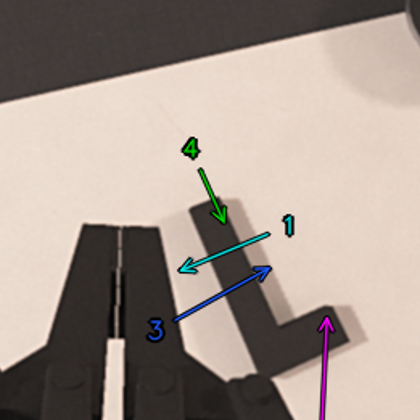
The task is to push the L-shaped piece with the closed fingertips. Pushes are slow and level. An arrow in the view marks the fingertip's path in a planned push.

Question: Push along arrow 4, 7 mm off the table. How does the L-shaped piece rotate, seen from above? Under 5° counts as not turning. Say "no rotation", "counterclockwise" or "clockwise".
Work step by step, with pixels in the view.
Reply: The push goes from (200, 170) to (223, 221).
In the view, it goes mostly down.
The center of mass is at (256, 295).
The push's line passes through the center of mass.
Pushing down, through the center of mass, slides it with almost no turn.
Answer: no rotation
